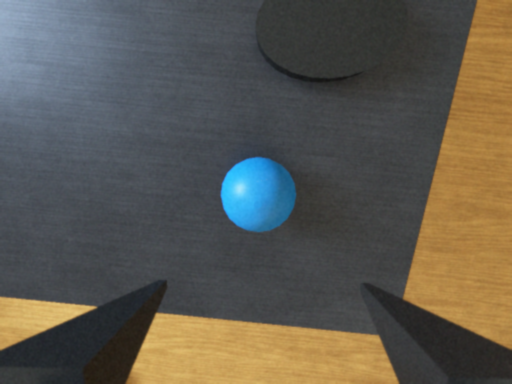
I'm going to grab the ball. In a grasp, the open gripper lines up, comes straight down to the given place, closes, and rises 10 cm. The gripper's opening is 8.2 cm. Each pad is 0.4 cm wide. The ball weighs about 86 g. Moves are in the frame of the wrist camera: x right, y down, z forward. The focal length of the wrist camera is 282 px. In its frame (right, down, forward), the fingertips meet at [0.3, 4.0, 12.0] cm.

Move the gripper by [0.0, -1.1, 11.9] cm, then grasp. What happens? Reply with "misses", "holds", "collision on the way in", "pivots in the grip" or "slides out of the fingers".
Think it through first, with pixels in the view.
Open fingertips: [211, 224] and [308, 225]
Their height above the table: 4.8 cm
Way in: clear.
The fingers overlap it by 0.9 cm from their tips.
They meet a corner or a slope.
That's too steep for friction to hold.
Answer: slides out of the fingers
